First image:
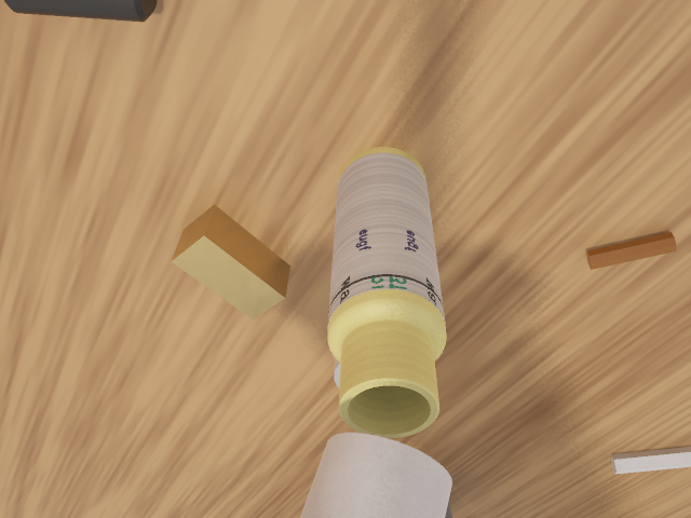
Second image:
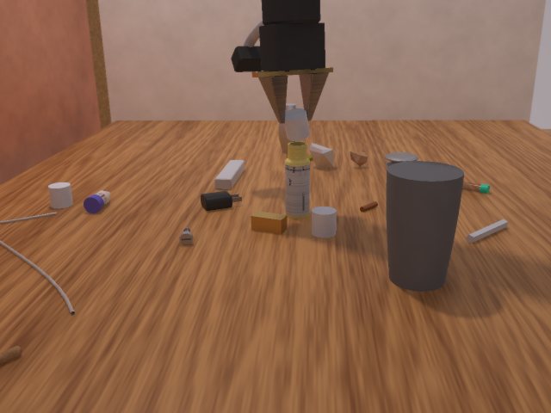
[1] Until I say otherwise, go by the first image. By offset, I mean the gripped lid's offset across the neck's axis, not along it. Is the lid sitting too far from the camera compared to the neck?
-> Yes
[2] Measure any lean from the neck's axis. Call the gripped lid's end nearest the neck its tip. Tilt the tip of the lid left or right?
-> Left
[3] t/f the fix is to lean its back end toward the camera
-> true
